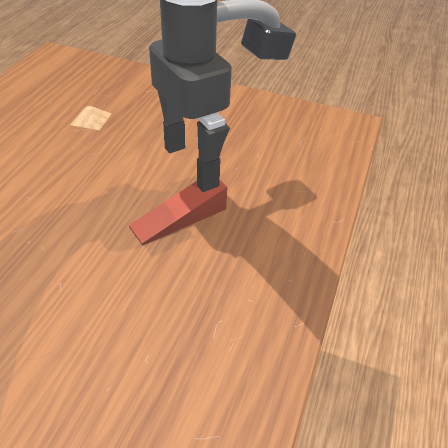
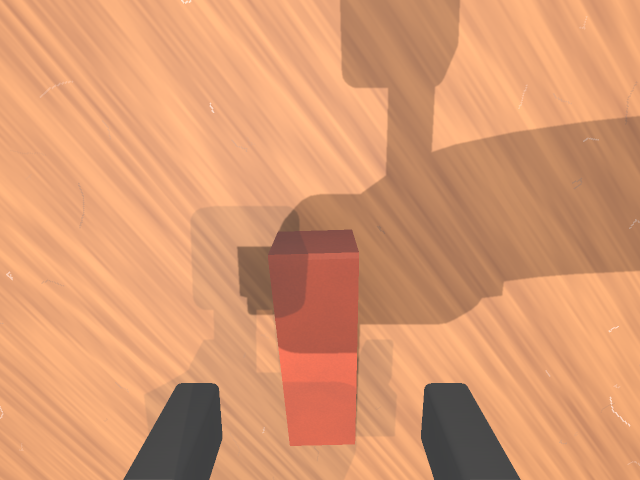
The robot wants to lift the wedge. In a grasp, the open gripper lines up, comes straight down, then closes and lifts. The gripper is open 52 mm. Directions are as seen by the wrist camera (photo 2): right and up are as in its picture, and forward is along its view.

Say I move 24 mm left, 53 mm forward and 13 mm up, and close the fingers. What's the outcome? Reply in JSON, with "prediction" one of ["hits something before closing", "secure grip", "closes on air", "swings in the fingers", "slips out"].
{"prediction": "hits something before closing"}

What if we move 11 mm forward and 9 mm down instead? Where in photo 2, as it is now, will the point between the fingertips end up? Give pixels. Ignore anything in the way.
(321, 427)

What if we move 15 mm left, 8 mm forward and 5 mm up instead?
(268, 381)
